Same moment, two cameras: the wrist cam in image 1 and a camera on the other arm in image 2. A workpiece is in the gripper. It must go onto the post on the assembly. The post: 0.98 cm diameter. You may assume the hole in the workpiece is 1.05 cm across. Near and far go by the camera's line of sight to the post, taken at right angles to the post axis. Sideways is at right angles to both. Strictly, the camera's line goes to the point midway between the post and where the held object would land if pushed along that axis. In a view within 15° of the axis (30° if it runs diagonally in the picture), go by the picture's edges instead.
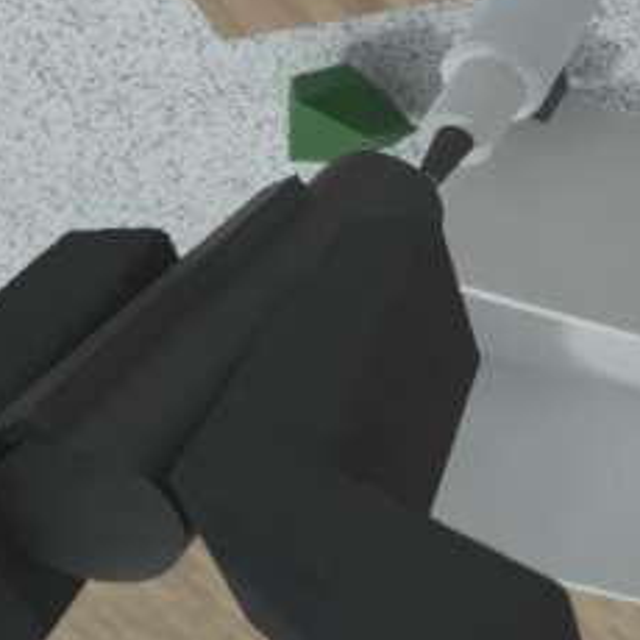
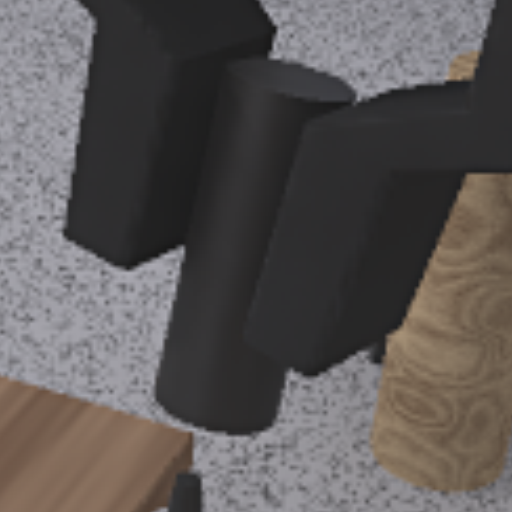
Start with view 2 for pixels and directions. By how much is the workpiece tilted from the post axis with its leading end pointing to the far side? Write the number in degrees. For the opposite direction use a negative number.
-9.1
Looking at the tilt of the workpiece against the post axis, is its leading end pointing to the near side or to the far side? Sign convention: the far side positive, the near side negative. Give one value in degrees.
-9.1
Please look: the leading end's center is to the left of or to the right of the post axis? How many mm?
right, 2 mm
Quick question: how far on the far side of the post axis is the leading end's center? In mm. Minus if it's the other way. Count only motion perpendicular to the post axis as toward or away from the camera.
+4
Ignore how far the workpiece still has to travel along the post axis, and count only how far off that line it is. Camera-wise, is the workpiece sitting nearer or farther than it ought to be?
farther
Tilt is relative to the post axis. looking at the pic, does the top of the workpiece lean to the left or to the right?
right
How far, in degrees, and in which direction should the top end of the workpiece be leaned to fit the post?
6.7° to the left
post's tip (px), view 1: (427, 180)
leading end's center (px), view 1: (382, 203)
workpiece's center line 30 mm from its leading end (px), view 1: (173, 425)
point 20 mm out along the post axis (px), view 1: (331, 324)
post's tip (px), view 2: (188, 478)
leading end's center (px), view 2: (214, 406)
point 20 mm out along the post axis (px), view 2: (204, 324)
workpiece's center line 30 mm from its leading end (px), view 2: (274, 152)
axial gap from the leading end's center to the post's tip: 7 mm
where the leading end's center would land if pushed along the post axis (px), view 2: (208, 461)
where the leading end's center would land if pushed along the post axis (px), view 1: (415, 155)
